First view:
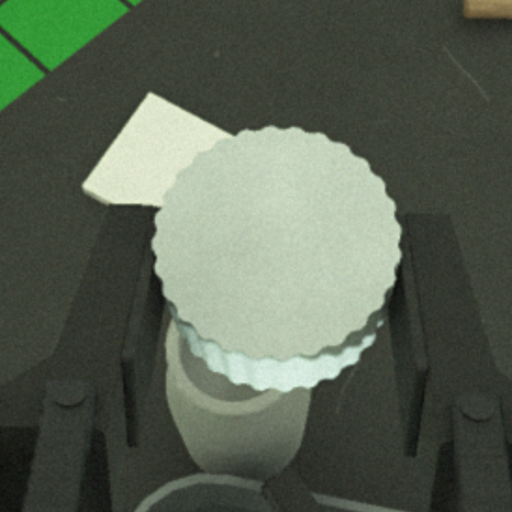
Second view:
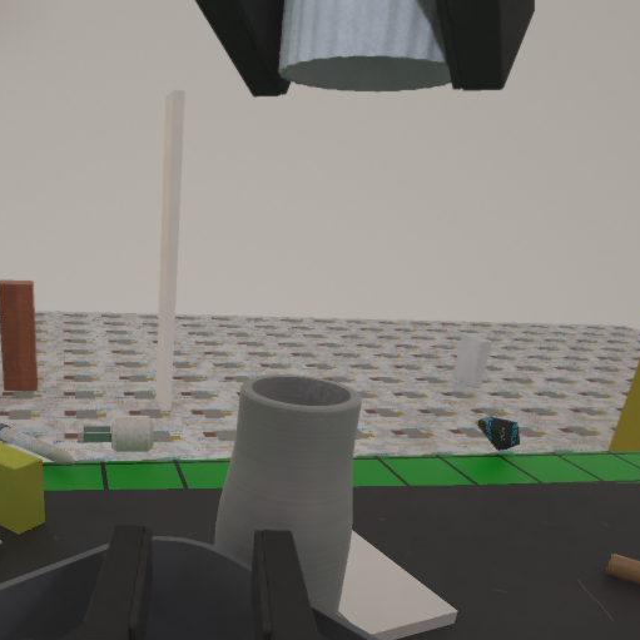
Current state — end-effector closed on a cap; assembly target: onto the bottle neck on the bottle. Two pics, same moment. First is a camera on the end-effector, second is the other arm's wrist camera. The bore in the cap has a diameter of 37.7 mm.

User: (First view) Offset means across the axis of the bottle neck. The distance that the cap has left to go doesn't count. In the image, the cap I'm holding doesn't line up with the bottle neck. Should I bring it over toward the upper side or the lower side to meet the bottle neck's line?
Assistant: upper

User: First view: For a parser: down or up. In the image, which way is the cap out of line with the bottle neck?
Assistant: down

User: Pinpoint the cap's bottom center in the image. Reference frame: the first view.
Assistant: (278, 279)

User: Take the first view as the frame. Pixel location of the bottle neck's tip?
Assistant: (234, 344)

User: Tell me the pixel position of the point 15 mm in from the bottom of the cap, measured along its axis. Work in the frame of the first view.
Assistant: (277, 250)

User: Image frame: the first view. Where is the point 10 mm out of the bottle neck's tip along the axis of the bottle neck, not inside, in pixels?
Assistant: (233, 334)

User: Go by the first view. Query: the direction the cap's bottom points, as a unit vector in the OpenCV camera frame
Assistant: [0.03, 0.45, 0.89]

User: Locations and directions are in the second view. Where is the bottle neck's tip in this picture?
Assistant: (300, 390)

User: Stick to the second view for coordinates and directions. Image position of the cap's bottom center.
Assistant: (369, 75)

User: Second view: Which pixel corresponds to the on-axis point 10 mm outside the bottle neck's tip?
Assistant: (305, 357)

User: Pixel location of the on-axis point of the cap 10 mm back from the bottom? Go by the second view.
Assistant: (375, 23)

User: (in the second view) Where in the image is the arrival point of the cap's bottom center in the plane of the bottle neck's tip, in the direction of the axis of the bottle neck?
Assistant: (321, 403)

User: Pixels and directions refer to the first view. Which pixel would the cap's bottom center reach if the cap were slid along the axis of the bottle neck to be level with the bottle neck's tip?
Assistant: (275, 374)
